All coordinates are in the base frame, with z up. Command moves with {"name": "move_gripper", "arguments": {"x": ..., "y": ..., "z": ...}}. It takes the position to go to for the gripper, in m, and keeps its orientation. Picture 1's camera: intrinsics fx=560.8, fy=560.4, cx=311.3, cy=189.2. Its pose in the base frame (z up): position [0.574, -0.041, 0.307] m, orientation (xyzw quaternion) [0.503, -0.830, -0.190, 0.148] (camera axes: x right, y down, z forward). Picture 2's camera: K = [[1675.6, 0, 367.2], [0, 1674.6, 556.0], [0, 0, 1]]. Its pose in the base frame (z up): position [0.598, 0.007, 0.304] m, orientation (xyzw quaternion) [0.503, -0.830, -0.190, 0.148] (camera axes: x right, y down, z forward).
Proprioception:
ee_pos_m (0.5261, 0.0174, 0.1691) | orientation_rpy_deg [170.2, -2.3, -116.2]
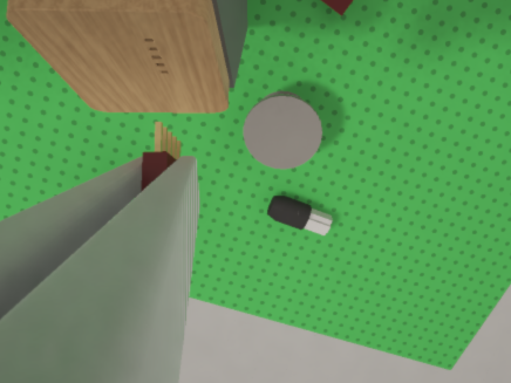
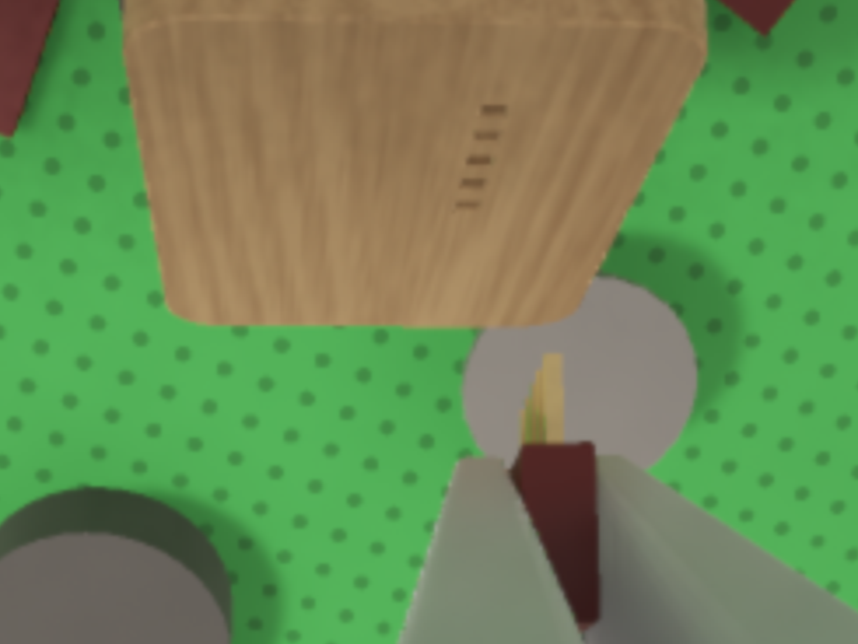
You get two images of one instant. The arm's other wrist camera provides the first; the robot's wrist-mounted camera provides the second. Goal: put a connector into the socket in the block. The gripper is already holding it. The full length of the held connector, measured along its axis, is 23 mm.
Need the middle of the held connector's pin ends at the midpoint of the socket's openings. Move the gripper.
{"name": "move_gripper", "arguments": {"x": 0.5426, "y": 0.0137, "z": 0.1537}}
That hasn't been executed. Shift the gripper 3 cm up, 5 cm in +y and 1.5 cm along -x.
{"name": "move_gripper", "arguments": {"x": 0.5111, "y": 0.0674, "z": 0.1991}}
